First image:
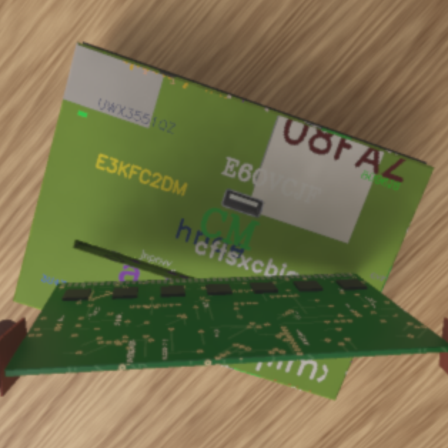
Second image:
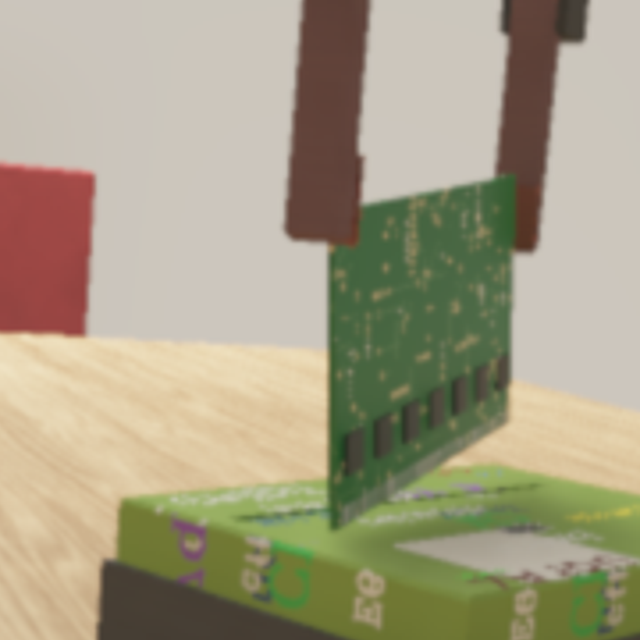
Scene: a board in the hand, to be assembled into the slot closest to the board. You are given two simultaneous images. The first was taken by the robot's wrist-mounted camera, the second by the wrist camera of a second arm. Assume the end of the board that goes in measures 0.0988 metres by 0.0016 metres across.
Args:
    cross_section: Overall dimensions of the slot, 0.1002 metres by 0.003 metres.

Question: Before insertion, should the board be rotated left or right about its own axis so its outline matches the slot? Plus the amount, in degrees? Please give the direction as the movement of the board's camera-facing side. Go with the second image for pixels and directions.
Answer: Left, 18°

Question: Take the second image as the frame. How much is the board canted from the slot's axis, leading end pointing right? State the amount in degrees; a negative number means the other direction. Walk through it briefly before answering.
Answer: Leading end at (431, 470)
50 mm back along its center line: (433, 234)
If it were straight, that would be at (453, 233)
The difference has a component of 20.3 px left
At about 4.86 px/mm, that's 20.3 / 4.86 = 4.2 mm
Its back end leans asin(4.2 / 50) = 5° that way, so its leading end points right
Final answer: 5

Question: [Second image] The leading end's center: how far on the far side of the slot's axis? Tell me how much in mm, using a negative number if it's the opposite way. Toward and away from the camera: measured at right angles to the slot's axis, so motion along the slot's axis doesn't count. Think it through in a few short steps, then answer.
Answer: The second image: leading end at (431, 470), slot at (405, 500)
The first image: leading end at (211, 279), slot at (213, 288)
Let g be the gap along the axis, d the offset away from the second image's camera, and s the offset to the right in the second image
s ≈ 4.8 mm
In the second image it looks 6.9 mm out along the axis: 0.98 g + 0.18 d = 6.9
In the first image it looks -0.8 mm across the axis (right is positive): -0.92 d - 0.4 s = -0.8
Solving: g = 7.3 mm, d = -1.2 mm
Final answer: -1.2

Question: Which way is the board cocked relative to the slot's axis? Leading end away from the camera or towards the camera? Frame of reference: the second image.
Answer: Away
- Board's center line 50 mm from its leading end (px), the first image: (234, 343)
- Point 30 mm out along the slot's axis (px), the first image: (212, 316)
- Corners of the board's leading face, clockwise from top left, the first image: (66, 282), (347, 272), (347, 277), (67, 287)
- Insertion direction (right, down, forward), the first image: [0.00, -0.23, 0.97]
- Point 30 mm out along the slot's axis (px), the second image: (418, 361)
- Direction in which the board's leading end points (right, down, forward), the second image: [0.01, 0.97, 0.25]
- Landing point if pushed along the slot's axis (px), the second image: (427, 503)
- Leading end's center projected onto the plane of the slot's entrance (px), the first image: (212, 274)

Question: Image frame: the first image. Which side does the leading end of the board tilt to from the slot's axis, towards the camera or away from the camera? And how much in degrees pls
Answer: Towards, 2°

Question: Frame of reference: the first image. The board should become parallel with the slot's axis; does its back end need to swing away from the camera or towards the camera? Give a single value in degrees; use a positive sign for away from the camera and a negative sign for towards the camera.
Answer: -2

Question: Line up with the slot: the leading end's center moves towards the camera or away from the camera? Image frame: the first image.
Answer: Away
